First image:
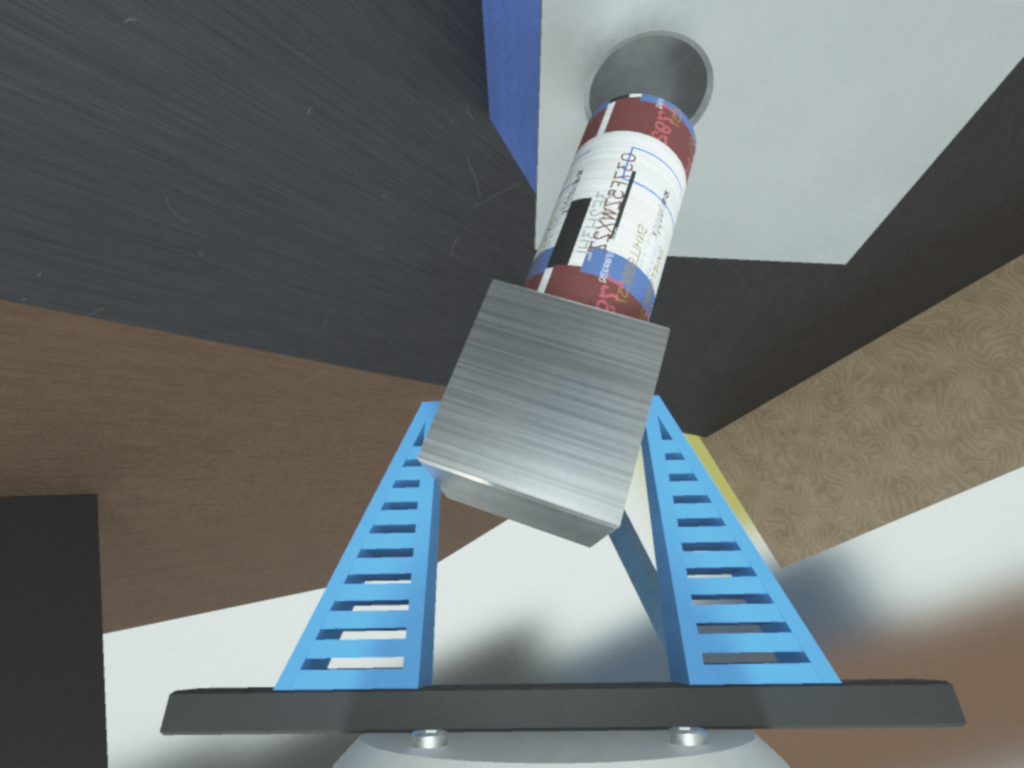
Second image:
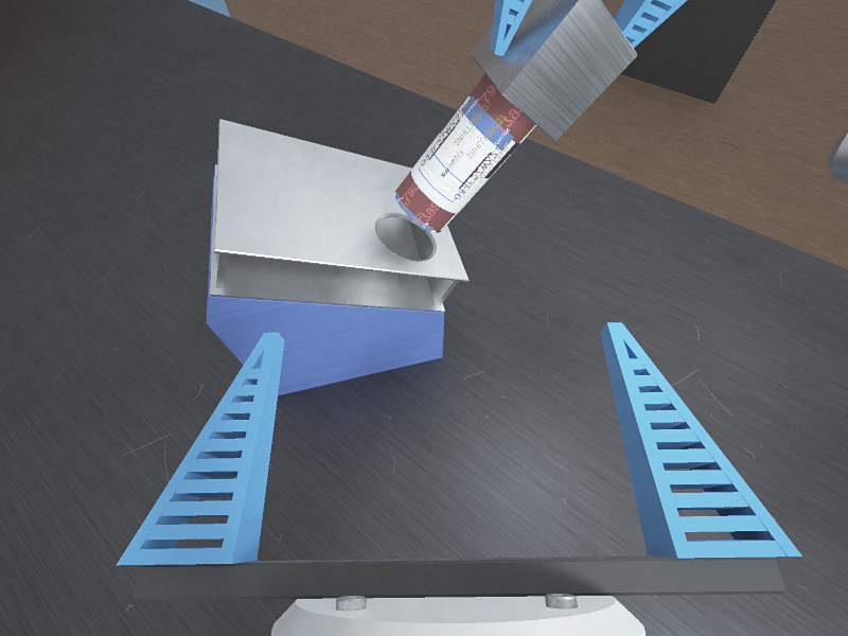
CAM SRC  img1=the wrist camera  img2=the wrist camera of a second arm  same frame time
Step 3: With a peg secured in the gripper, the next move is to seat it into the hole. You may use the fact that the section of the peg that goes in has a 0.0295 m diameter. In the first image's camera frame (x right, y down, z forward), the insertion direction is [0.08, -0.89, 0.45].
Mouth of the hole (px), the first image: [646, 97]
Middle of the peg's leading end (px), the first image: [638, 145]
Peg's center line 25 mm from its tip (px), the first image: [614, 216]
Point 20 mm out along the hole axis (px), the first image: [649, 148]
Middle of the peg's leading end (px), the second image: [419, 210]
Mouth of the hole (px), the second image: [406, 236]
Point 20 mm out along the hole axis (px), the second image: [423, 206]
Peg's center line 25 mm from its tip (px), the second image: [452, 170]
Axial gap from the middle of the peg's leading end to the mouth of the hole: 14 mm
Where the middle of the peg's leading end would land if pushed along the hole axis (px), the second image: [408, 231]
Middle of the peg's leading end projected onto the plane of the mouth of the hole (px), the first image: [636, 111]

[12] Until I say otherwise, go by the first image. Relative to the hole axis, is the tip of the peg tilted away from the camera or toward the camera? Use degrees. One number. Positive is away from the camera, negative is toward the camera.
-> -0.1

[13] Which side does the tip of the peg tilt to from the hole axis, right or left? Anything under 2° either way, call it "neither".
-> Right

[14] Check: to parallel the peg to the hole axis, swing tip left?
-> Yes

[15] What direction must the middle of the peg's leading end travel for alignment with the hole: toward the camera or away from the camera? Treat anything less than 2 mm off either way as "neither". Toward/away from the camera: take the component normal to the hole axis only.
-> Toward

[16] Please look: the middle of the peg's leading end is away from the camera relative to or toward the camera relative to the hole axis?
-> Away

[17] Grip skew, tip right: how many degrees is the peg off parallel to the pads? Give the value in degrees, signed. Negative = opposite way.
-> 20.0

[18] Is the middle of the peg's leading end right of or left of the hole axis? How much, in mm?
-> Left, 3 mm

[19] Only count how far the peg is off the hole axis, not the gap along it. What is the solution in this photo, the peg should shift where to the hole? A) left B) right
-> B

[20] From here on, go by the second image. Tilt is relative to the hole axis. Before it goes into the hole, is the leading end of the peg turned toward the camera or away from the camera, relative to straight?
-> toward
